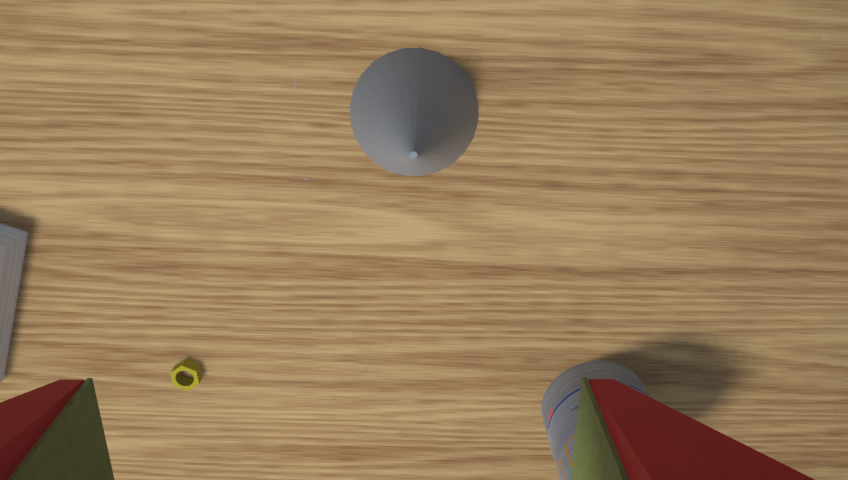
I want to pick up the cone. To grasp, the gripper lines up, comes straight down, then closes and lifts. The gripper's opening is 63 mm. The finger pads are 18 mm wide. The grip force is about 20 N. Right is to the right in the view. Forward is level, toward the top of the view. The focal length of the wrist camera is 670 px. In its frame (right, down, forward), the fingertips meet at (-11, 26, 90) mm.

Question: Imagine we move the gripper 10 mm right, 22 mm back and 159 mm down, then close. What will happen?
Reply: The fingers miss it, and close on air.
